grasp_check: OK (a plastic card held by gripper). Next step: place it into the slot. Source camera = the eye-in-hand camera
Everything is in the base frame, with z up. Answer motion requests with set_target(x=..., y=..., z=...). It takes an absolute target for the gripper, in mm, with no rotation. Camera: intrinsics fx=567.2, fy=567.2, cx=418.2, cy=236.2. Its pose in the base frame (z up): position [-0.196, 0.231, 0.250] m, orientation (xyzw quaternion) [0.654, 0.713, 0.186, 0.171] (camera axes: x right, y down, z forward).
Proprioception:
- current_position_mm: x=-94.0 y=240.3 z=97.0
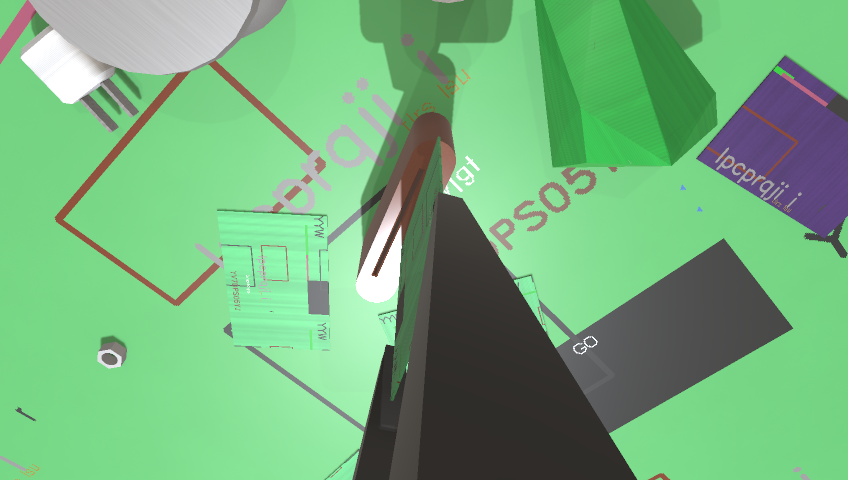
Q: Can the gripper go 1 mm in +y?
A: set_target(x=-94.0, y=241.3, z=97.0)
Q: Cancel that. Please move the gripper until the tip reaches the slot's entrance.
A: set_target(x=-78.5, y=232.0, z=95.6)
